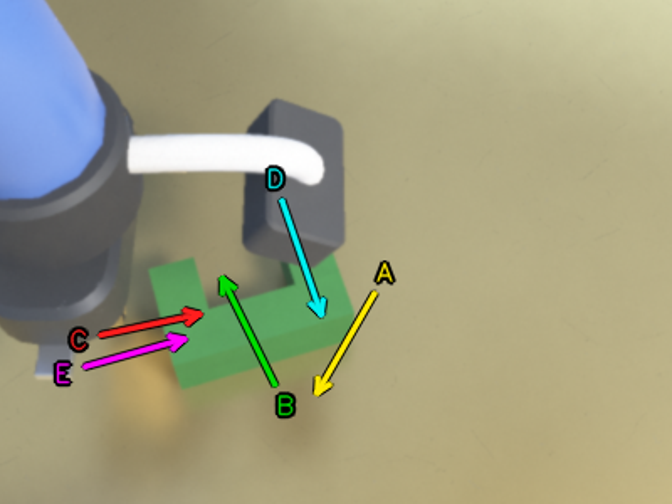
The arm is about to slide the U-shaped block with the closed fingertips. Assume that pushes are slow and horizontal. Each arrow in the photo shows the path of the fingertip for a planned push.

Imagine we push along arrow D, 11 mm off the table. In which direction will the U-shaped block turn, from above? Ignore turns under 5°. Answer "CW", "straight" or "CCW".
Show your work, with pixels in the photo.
The push goes from (281, 200) to (321, 314).
In the photo, it goes mostly down.
The center of mass is at (254, 312). Projected to the push's height, it's at (255, 317).
The push's line passes right of the center of mass.
Pushing down, right of the center of mass, turns it clockwise.
Answer: CW
